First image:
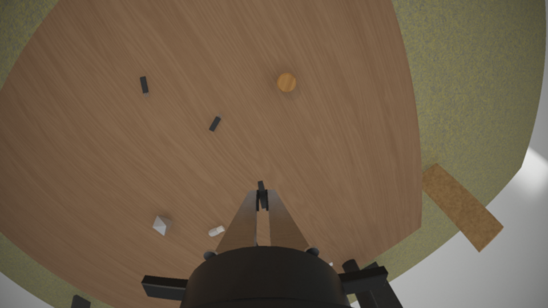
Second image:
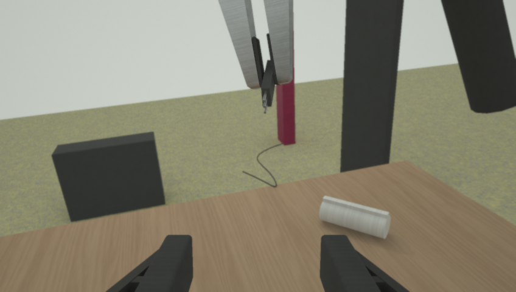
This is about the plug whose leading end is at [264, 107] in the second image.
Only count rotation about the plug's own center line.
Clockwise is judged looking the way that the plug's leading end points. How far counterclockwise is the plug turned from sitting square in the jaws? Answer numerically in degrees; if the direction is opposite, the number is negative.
11
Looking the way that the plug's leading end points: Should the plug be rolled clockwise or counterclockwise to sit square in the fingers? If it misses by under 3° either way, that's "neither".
Clockwise
